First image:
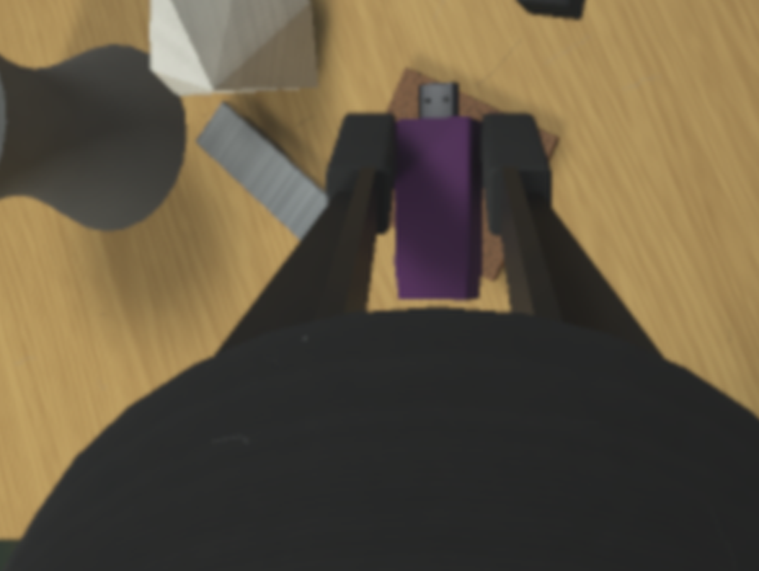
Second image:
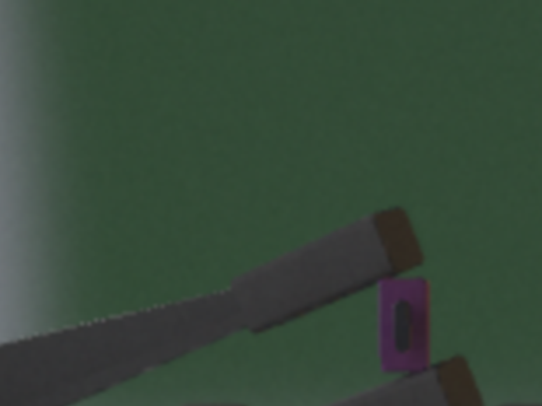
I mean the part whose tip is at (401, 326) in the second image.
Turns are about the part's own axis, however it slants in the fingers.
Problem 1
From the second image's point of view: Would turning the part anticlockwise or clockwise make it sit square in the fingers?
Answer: Anticlockwise
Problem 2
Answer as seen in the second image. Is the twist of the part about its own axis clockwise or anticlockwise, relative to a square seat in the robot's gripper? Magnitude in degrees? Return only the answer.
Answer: 21 degrees clockwise
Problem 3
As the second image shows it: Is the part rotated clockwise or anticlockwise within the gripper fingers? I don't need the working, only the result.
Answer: Clockwise
